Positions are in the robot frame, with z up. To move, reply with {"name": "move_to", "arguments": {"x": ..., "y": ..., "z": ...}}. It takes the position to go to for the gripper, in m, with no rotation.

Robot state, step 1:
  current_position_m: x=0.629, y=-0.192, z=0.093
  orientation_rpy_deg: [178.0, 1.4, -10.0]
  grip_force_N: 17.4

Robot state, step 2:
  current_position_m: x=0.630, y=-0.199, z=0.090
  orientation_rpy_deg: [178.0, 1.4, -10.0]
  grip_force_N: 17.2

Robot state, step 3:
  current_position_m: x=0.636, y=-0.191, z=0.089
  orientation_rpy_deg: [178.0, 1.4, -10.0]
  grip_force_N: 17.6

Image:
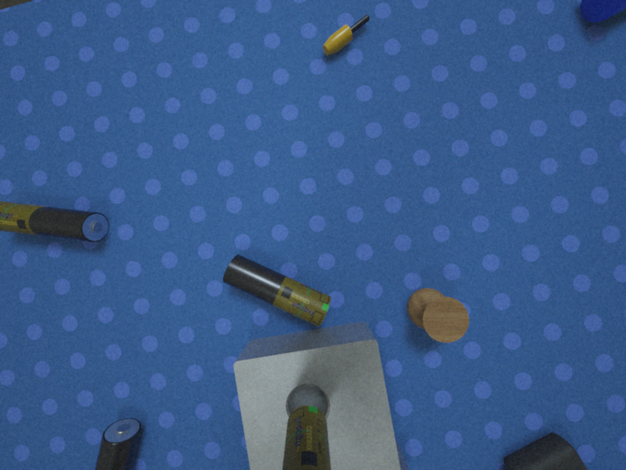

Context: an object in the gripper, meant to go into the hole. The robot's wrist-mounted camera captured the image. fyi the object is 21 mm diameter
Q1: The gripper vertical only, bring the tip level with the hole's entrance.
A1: {"name": "move_to", "arguments": {"x": 0.636, "y": -0.191, "z": 0.076}}
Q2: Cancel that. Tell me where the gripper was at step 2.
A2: x=0.630, y=-0.199, z=0.090
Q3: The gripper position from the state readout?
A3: x=0.636, y=-0.191, z=0.089
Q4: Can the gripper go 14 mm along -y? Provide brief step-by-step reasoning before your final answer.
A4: Now at x=0.636, y=-0.191, z=0.089
Move by x=0.000, y=-0.014, z=0.000
x: 0.636 + 0.000 = 0.636
y: -0.191 - 0.014 = -0.205
z: 0.089 + 0.000 = 0.089
Answer: {"name": "move_to", "arguments": {"x": 0.636, "y": -0.205, "z": 0.089}}
